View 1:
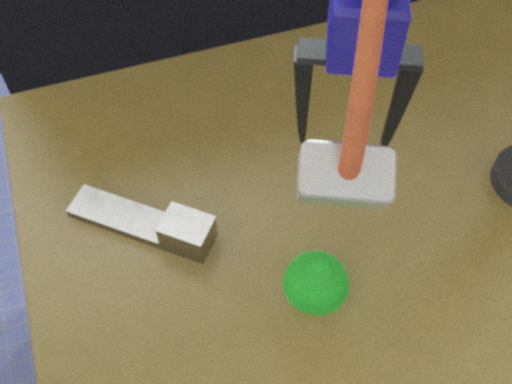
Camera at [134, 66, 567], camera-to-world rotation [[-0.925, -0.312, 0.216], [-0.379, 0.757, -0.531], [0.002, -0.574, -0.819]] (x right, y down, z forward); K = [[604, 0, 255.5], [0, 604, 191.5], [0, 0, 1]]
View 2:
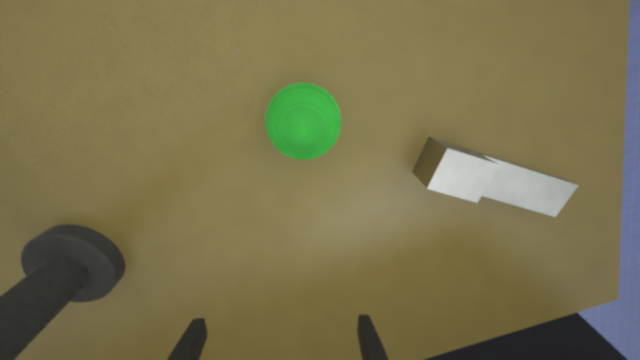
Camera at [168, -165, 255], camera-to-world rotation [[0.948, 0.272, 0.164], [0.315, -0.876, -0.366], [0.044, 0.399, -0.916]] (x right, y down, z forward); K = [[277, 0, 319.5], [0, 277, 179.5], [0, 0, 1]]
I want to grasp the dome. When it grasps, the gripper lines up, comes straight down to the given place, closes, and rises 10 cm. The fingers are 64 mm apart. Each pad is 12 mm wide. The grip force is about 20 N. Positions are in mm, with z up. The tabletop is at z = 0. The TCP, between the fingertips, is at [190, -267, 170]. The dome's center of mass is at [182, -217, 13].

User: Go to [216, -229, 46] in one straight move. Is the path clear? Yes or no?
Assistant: Yes
